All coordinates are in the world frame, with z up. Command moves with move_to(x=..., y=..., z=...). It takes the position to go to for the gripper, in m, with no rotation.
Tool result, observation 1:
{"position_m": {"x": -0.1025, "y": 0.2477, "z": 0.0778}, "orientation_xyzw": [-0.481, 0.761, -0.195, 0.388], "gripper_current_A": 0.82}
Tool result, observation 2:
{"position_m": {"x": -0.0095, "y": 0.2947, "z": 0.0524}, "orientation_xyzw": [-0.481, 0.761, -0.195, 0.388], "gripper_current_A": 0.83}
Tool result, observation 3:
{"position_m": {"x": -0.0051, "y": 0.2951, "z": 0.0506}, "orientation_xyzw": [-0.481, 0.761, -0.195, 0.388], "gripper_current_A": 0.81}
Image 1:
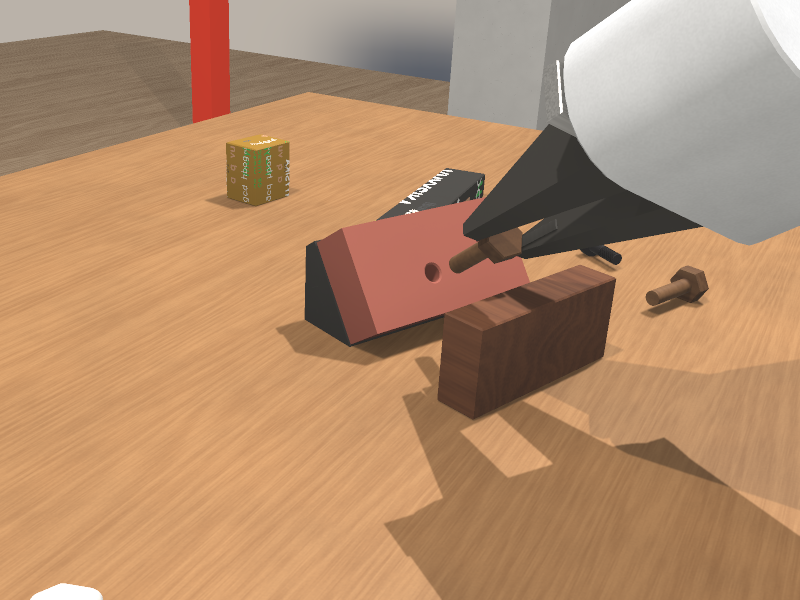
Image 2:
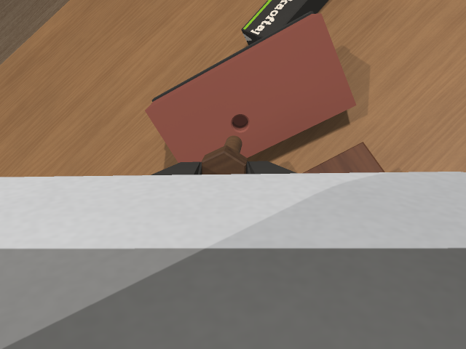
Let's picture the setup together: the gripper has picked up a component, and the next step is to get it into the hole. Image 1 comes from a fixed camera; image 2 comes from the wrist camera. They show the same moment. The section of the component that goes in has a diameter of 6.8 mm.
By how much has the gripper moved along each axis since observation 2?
{"x": 0.0044, "y": 0.0004, "z": -0.0018}
